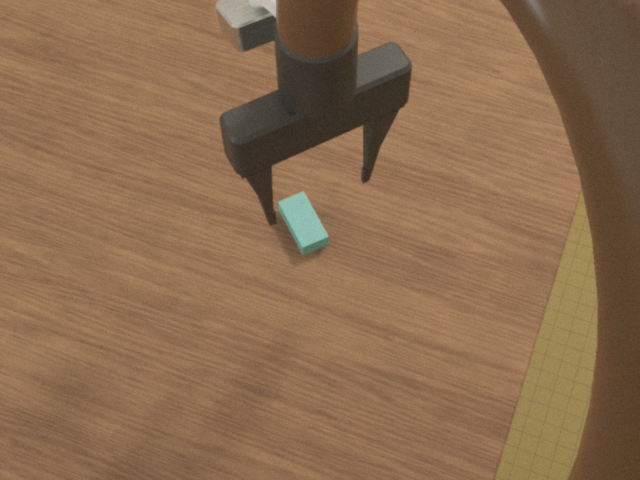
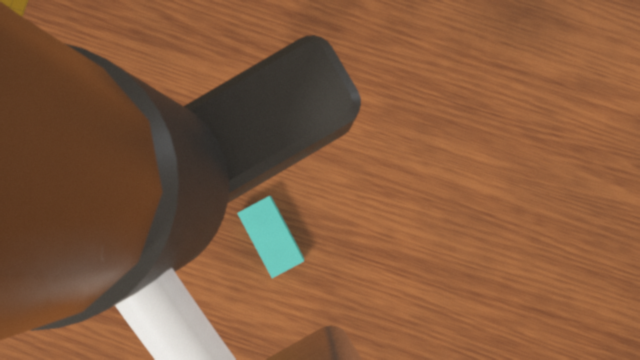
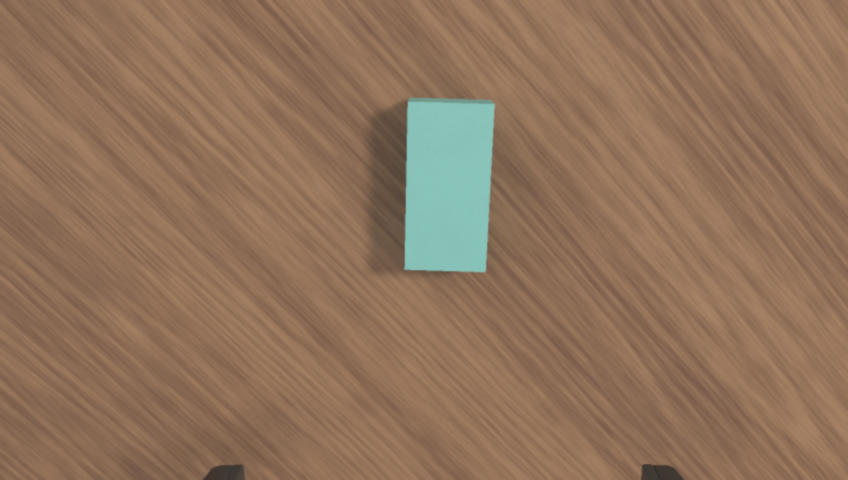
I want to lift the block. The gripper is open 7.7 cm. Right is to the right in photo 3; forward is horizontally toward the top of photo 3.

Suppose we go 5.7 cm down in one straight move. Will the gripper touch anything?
No.
